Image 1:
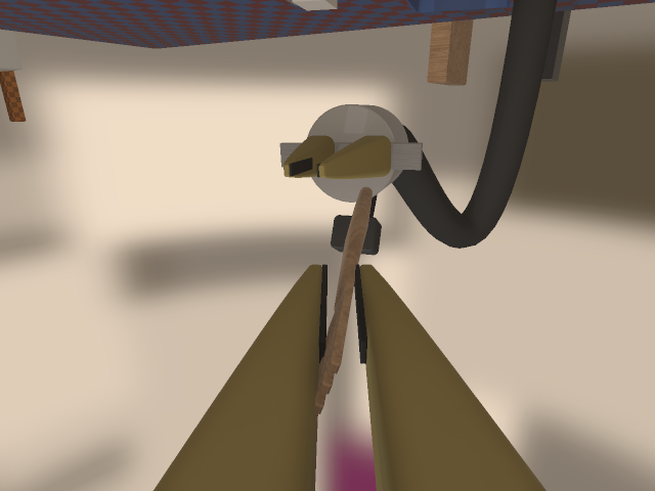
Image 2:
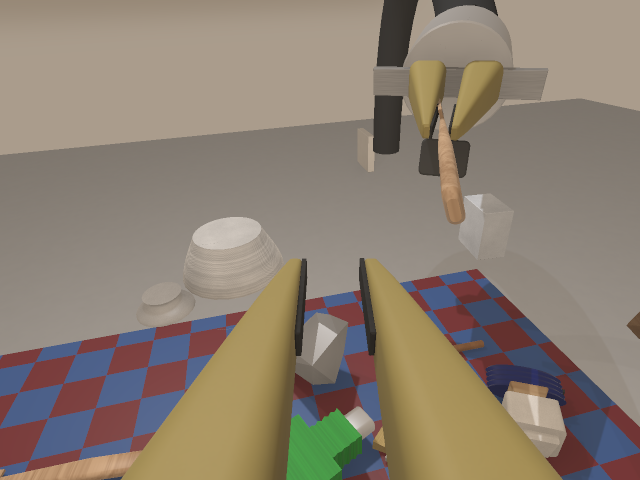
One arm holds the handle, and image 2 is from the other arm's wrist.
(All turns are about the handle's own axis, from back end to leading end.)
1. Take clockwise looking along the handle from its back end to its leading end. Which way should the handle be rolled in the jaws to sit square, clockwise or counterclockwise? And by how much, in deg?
counterclockwise, 18 deg

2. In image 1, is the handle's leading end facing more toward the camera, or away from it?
away

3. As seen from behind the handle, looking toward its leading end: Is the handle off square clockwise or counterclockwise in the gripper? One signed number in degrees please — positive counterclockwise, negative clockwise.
-18

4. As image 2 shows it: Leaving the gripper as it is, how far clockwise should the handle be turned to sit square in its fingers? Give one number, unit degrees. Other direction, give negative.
18

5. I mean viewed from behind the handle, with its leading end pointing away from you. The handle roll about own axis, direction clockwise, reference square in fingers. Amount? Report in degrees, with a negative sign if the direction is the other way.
18
